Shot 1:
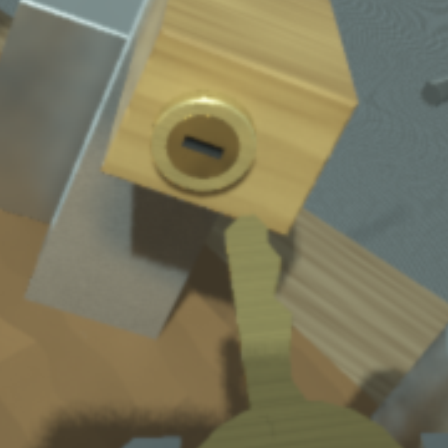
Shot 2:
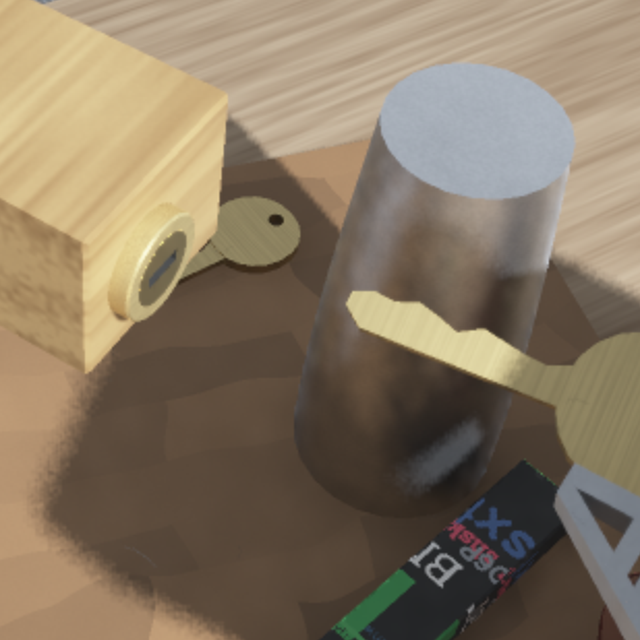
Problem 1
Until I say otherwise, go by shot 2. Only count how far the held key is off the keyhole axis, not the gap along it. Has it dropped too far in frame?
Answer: No
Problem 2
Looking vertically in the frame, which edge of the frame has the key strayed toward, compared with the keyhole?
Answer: The top edge
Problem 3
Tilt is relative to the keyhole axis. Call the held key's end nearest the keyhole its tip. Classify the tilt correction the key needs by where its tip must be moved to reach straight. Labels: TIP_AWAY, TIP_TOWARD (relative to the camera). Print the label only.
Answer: TIP_AWAY
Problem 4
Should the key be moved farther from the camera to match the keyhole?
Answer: Yes
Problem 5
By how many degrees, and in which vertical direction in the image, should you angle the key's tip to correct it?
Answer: 6° up
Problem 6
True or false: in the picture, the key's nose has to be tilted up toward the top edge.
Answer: True
